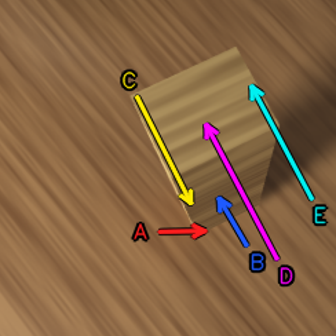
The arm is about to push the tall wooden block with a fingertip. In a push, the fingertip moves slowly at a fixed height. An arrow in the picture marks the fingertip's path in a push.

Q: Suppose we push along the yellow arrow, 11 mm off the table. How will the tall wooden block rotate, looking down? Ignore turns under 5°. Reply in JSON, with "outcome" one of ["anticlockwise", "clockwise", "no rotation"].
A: {"outcome": "anticlockwise"}
